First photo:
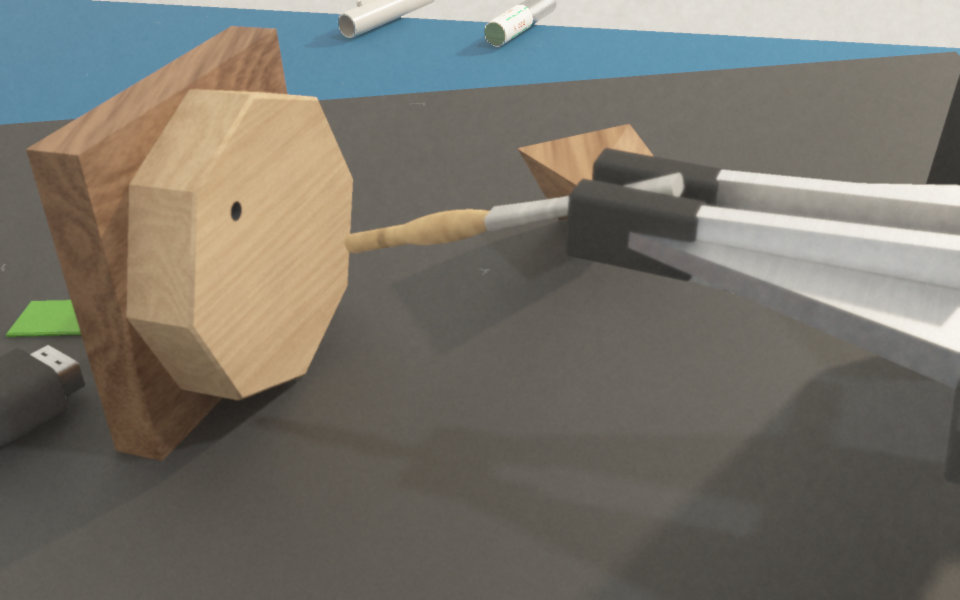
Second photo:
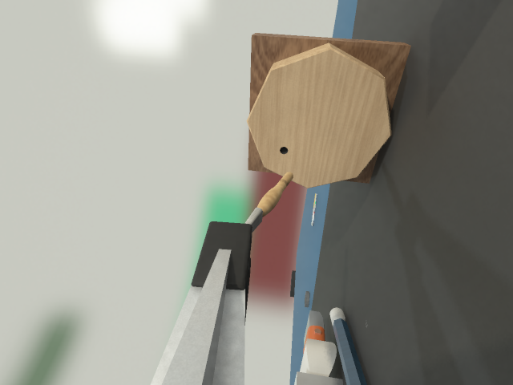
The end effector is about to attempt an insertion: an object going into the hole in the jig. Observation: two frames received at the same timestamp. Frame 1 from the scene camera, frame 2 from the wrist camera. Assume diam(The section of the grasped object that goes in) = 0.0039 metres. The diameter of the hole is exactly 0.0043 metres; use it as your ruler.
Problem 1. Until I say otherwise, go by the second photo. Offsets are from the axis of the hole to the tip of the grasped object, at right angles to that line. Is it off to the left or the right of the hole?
right

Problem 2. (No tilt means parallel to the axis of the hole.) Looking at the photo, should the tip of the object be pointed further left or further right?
It should be pointed further left.
